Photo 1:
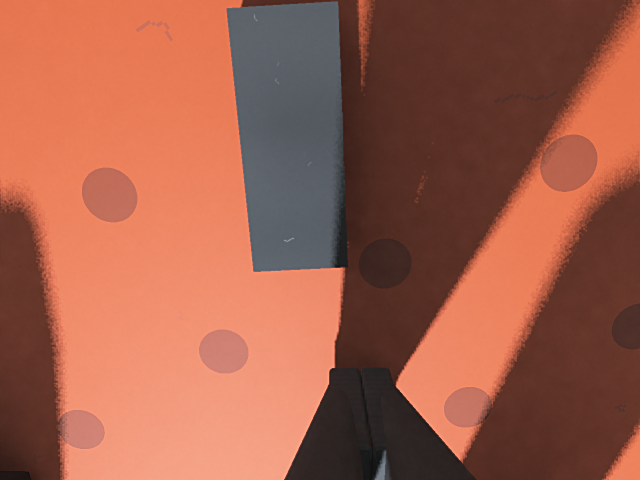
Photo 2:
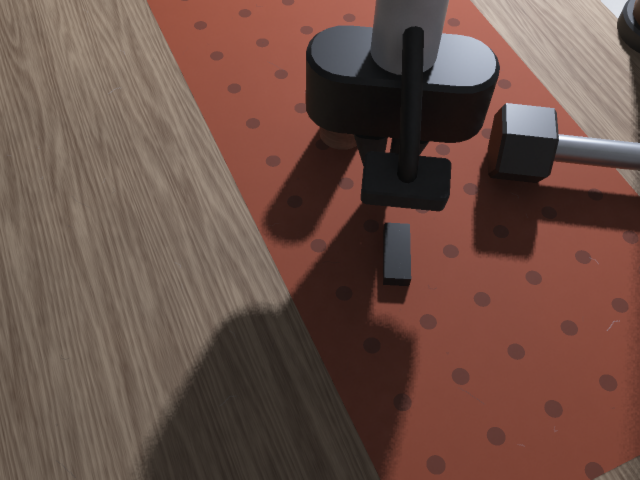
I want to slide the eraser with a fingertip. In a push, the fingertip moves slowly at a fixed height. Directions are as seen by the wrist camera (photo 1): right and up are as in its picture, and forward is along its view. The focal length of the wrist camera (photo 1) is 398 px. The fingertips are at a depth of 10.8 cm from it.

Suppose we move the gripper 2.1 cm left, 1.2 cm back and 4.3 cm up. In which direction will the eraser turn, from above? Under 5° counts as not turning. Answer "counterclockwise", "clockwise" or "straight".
clockwise

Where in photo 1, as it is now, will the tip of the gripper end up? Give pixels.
(277, 237)

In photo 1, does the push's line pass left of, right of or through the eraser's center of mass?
Left of it

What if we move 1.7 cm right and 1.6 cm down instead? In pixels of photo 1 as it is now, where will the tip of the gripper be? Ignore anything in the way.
(423, 456)
